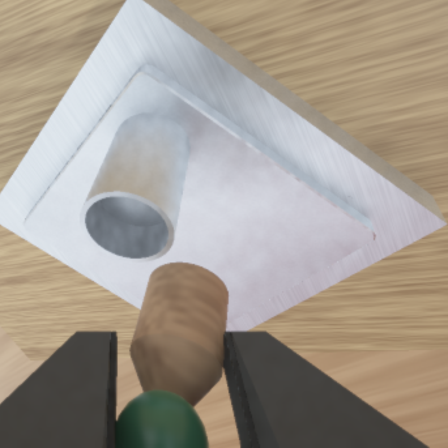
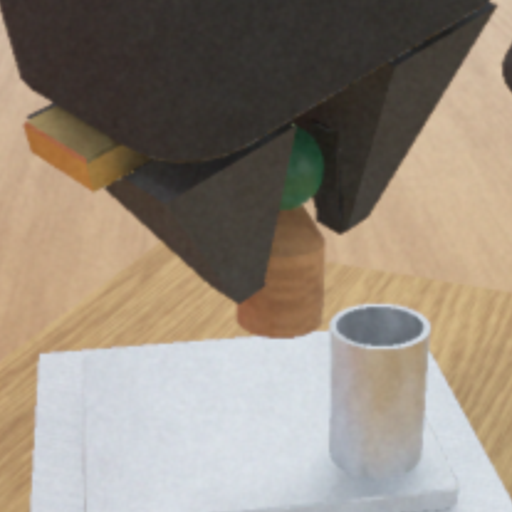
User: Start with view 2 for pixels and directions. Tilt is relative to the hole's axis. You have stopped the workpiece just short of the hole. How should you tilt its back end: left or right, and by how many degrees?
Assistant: Left, 2°
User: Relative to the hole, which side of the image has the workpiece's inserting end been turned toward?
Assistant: Left
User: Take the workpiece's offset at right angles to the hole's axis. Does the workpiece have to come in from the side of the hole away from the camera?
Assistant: Yes
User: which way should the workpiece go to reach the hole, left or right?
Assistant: right
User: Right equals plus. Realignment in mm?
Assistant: 22 mm
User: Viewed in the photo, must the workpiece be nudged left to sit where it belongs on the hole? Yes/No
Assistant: No
